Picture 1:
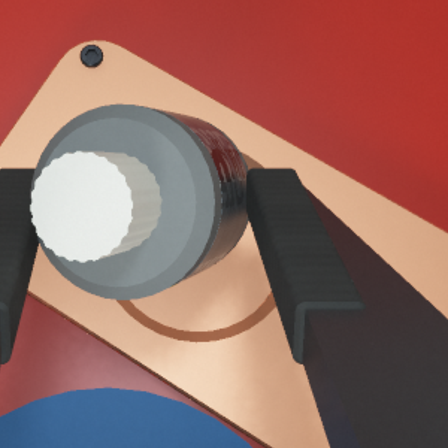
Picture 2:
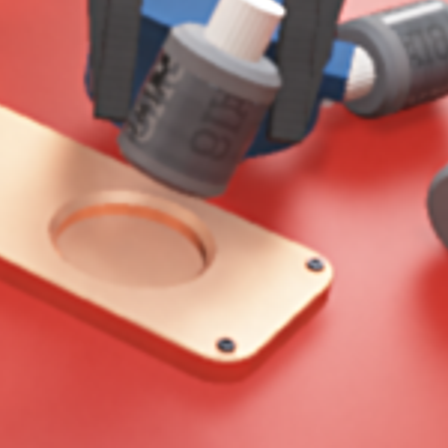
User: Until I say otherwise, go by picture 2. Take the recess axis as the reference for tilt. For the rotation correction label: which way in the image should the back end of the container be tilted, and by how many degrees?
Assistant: Left, 17°
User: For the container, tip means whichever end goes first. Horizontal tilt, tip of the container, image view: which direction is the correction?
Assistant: Right
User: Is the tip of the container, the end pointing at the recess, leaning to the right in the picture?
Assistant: No
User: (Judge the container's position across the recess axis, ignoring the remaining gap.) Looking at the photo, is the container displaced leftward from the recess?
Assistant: No
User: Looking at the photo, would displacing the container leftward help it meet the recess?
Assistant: Yes
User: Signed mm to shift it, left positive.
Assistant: 5.0 mm
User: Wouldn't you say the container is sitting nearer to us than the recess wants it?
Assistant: Yes
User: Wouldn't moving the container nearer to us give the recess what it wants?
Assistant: No
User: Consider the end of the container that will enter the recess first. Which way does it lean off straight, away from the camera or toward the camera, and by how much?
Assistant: Toward the camera, 17°
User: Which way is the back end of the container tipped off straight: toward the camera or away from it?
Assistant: The back end is tipped away from the camera.
